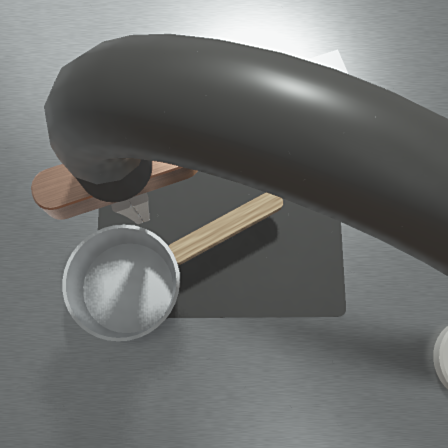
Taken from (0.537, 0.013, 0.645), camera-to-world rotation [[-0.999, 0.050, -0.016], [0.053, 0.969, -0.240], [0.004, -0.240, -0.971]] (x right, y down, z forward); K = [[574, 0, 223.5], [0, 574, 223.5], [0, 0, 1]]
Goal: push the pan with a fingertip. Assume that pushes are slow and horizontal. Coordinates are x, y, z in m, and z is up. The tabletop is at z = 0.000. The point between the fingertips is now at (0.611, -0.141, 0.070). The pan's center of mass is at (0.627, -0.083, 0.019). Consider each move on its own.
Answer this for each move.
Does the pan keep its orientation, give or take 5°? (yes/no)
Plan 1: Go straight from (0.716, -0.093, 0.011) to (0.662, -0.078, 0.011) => no
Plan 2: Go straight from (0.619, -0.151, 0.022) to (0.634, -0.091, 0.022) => no
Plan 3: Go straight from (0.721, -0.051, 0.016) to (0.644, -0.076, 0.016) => yes
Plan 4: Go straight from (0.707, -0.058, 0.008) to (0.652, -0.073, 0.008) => yes
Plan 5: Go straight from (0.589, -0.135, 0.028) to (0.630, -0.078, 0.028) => yes
